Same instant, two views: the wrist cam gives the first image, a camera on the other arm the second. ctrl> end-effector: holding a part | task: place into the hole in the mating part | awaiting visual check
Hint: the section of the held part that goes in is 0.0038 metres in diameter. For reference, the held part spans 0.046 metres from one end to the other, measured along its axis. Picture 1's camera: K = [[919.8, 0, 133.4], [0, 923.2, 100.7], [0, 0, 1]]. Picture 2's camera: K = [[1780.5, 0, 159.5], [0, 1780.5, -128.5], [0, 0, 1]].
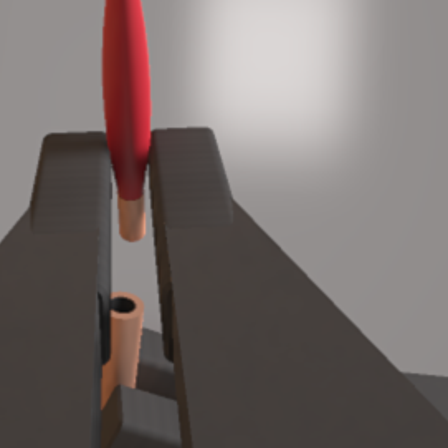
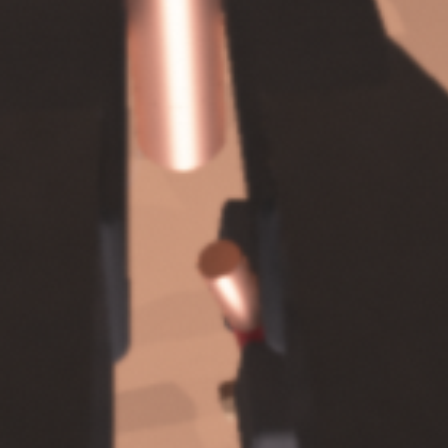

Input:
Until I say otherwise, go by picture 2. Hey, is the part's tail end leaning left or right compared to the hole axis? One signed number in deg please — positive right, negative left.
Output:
16

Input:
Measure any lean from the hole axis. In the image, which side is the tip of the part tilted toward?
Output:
Left

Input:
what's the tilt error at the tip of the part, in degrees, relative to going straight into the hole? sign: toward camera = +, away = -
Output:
+8°

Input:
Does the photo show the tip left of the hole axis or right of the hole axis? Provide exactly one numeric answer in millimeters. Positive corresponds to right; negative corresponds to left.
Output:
2.4

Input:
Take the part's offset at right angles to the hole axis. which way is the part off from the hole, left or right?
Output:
right

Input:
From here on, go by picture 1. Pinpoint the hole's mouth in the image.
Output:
(122, 305)

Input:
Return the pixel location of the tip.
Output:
(132, 232)

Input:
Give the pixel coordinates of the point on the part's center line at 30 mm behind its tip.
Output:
(125, 70)

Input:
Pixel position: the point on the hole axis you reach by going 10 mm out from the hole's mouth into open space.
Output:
(128, 250)

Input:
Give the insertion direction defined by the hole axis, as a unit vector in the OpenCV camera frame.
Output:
[-0.10, 0.91, 0.41]

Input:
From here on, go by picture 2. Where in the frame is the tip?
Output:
(218, 259)

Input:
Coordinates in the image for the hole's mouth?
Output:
(181, 136)

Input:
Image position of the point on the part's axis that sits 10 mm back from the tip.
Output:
(252, 318)

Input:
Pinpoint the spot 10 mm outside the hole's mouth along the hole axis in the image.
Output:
(186, 223)

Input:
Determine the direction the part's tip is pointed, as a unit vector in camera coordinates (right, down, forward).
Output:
[-0.31, -0.65, -0.69]

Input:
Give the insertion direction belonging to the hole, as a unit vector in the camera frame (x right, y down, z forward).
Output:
[-0.05, -0.79, -0.62]

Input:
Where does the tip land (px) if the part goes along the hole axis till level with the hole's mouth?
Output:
(213, 133)

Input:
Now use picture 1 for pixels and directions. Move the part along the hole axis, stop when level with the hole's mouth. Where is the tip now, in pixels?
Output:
(123, 314)
